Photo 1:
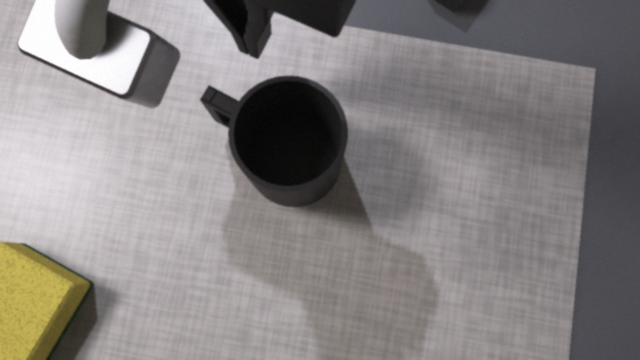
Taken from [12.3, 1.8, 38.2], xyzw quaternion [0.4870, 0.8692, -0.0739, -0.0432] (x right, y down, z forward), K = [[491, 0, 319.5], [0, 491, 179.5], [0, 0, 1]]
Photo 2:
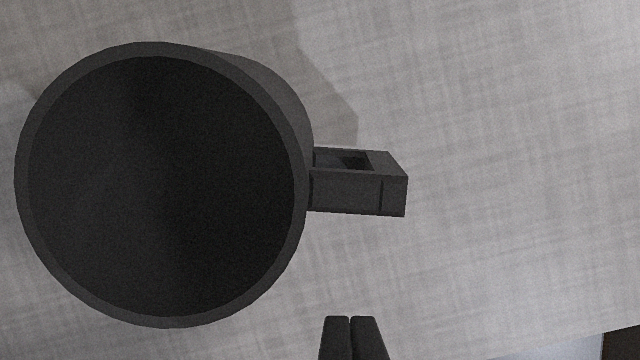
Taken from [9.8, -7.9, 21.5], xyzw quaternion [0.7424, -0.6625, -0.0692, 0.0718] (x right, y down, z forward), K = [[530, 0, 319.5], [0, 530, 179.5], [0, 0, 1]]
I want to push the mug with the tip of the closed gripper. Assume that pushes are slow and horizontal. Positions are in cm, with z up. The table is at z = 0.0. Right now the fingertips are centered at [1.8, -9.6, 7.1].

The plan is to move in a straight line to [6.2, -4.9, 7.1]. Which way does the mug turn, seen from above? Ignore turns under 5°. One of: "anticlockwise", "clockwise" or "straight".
straight

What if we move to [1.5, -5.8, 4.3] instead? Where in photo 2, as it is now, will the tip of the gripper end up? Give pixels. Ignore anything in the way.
[235, 306]

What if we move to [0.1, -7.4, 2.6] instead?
[281, 323]
